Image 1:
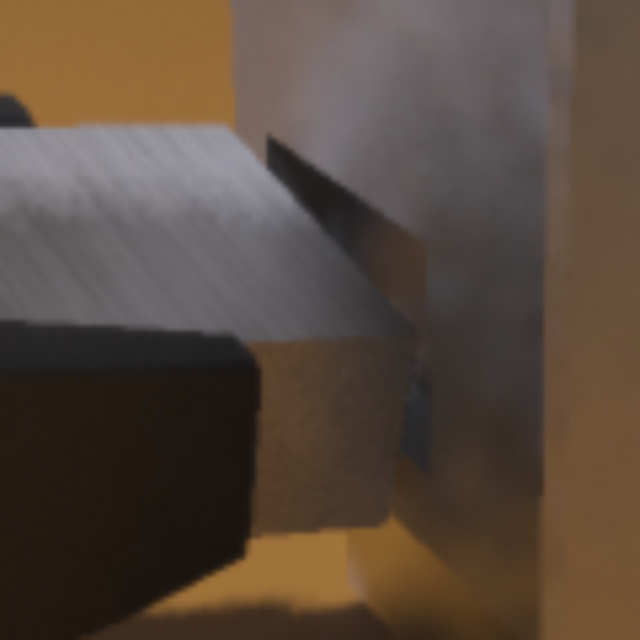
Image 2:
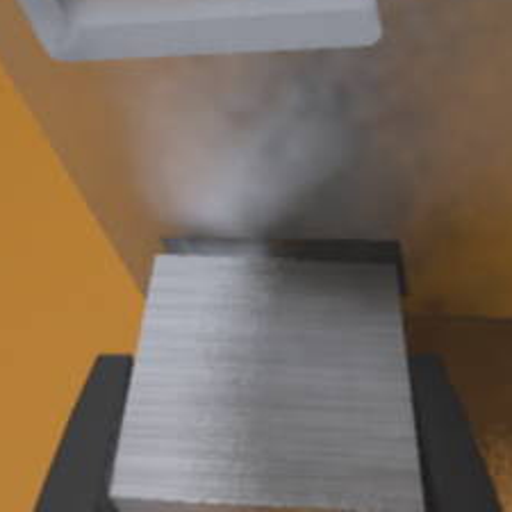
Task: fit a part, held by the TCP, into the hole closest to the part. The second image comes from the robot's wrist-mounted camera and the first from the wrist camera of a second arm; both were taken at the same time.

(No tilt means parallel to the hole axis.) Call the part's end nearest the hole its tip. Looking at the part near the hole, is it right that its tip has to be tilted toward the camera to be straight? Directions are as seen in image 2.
Yes

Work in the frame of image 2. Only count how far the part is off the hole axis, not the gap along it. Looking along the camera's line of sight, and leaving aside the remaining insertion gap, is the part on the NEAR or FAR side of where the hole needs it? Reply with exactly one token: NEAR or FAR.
FAR

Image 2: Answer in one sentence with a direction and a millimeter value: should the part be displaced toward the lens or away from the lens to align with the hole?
It should be displaced 2 mm toward the lens.

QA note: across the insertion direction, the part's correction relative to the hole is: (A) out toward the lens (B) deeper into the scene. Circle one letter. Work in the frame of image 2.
A

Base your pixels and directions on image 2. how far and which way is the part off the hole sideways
1 mm left

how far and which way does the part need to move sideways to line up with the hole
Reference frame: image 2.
1 mm right

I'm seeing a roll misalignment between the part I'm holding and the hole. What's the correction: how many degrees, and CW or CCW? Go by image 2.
12° CCW

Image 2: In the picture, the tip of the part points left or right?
left

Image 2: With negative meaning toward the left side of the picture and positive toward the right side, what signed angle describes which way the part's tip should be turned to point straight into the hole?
+5°
